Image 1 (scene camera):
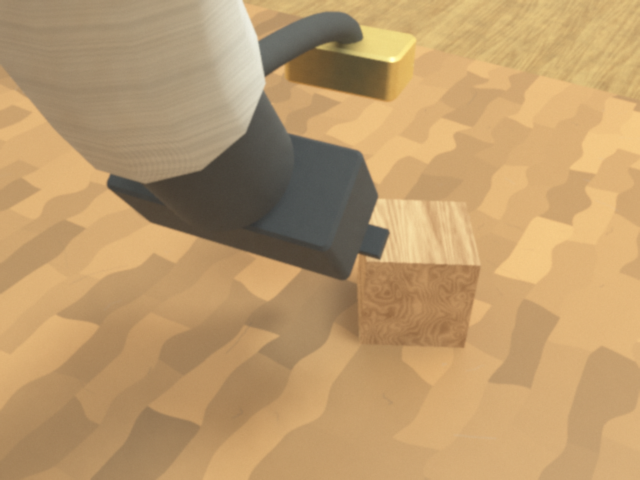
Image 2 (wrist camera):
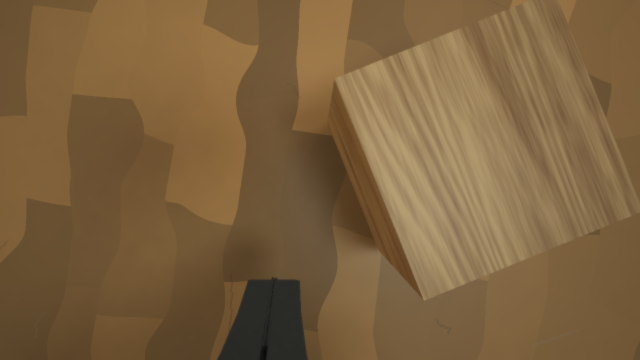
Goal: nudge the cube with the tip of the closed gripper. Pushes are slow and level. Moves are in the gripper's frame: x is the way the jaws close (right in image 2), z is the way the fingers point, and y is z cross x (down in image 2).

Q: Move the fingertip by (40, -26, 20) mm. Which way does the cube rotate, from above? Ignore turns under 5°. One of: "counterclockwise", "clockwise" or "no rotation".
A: no rotation

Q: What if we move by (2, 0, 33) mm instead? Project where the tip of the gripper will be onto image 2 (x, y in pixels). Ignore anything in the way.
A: (291, 211)

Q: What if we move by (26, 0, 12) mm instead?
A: (362, 258)

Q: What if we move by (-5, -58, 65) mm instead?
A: (271, 22)
